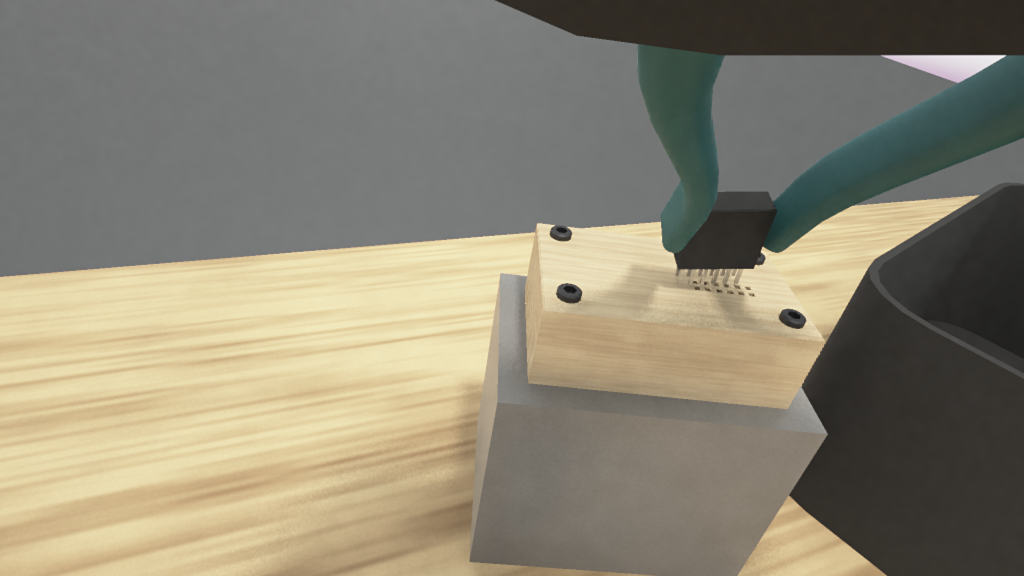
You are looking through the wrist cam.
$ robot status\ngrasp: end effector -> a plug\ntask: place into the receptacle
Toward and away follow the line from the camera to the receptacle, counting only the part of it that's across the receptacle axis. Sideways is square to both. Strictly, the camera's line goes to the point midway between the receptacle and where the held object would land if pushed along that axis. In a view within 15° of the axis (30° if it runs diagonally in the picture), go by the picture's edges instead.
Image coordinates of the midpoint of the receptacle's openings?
x=723, y=288

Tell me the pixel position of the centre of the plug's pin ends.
x=705, y=279

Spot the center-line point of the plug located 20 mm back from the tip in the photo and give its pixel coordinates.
x=728, y=209

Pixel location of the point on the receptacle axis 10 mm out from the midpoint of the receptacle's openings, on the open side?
x=738, y=250

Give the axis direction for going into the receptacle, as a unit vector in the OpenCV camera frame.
[-0.14, 0.81, 0.57]

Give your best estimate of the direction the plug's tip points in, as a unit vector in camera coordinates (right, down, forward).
[0.00, 0.68, 0.73]

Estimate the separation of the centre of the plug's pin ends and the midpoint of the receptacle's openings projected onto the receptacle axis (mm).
1.8 mm

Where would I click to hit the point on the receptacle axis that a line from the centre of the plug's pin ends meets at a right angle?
x=725, y=281

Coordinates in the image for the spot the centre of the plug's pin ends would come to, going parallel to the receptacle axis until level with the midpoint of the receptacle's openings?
x=703, y=285

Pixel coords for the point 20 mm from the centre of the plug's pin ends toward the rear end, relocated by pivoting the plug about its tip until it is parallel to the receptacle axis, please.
x=737, y=198

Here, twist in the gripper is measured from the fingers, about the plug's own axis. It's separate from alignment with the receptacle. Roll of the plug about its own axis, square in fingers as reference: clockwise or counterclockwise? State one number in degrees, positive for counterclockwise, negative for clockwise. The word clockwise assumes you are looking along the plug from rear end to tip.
+0.9

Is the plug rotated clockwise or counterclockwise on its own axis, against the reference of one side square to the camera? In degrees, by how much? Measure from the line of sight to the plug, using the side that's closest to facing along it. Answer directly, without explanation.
Counterclockwise, 25.2°

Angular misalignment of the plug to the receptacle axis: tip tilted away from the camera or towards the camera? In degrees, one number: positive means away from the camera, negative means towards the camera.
+14.6

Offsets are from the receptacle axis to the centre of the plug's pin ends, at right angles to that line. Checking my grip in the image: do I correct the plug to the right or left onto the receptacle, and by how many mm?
Right, 4.2 mm

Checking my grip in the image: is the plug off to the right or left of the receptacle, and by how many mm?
Left, 4.2 mm

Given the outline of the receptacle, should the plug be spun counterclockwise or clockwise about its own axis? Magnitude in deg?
Clockwise, 1.3°

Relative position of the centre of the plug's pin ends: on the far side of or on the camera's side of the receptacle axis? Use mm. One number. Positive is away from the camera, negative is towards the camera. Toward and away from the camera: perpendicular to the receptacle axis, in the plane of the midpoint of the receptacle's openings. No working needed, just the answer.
-2.1

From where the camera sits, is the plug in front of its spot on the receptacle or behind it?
in front

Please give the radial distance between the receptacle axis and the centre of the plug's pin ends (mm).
4.6 mm
